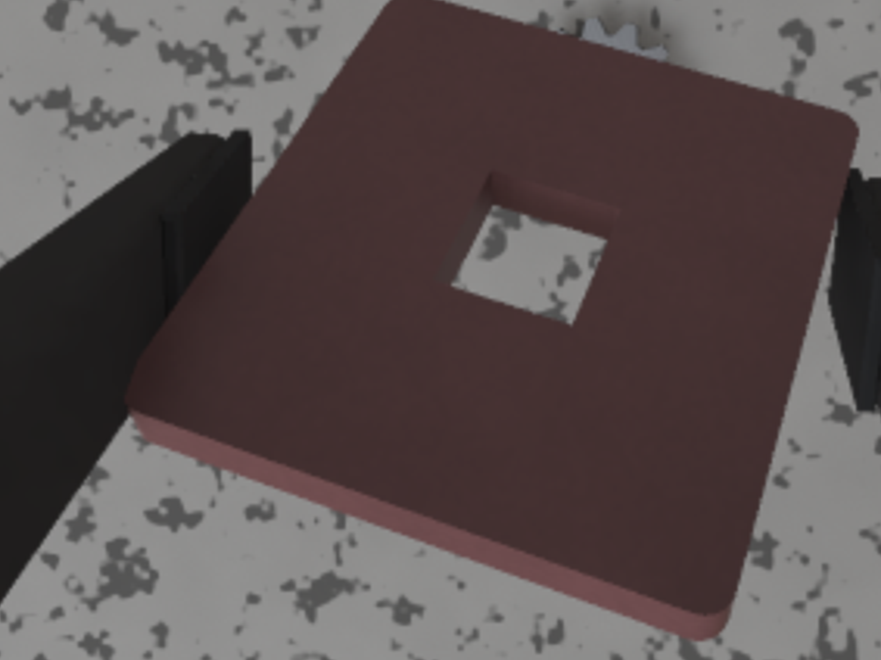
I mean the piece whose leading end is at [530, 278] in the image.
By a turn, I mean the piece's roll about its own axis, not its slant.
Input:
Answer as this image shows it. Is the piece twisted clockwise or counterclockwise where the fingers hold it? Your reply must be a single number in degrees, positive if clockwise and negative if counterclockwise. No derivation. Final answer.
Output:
16
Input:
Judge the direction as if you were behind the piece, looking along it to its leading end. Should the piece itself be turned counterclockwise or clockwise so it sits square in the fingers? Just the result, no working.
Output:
counterclockwise
